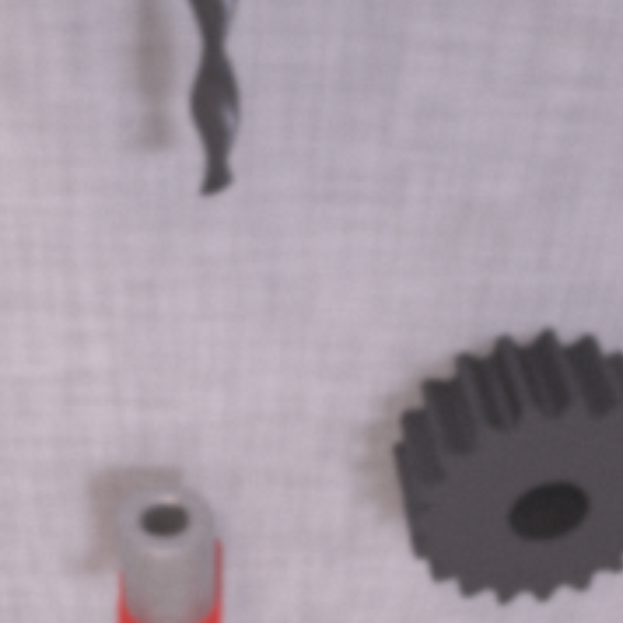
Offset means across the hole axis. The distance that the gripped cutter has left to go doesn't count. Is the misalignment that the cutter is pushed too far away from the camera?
No

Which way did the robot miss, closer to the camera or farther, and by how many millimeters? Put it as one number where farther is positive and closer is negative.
-6.5 mm

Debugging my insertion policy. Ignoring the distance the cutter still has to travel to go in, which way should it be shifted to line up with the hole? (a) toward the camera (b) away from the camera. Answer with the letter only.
b

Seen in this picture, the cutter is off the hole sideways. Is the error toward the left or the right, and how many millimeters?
Toward the right, 11.3 mm

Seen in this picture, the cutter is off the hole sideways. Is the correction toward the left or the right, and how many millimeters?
Toward the left, 11.3 mm

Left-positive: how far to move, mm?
11.3 mm
